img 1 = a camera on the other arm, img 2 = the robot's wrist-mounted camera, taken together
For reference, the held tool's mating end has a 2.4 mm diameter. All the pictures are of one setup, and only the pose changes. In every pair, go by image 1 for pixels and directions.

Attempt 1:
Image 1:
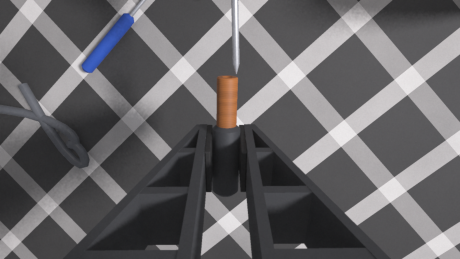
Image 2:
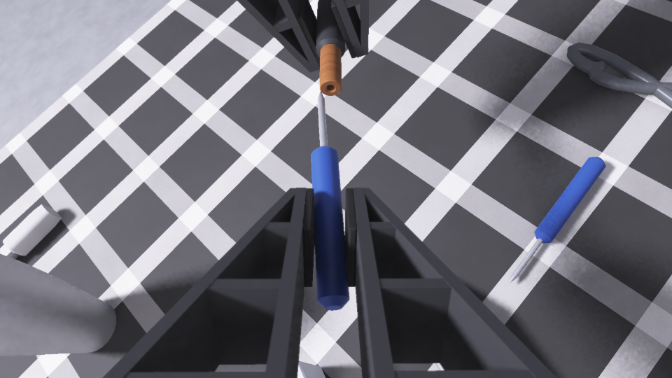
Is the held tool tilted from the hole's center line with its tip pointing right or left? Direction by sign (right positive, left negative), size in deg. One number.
3
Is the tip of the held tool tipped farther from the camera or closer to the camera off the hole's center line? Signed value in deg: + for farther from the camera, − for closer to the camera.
-2
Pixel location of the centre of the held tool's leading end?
x=236, y=73

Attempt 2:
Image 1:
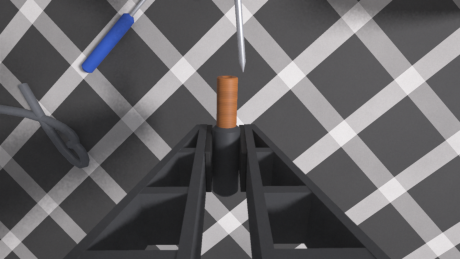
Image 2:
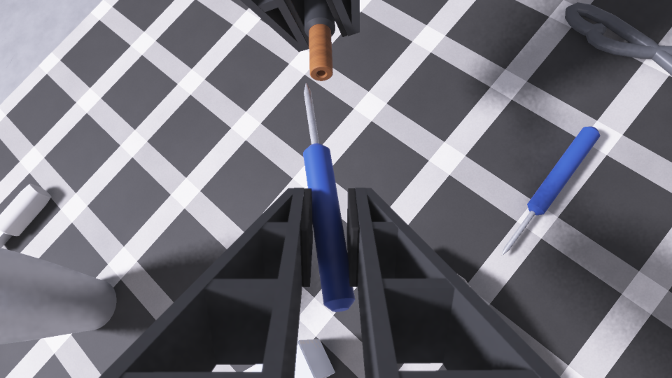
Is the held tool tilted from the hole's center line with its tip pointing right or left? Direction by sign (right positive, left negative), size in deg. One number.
6
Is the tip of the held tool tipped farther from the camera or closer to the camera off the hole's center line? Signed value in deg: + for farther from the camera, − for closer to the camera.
-2
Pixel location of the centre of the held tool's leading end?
x=242, y=72
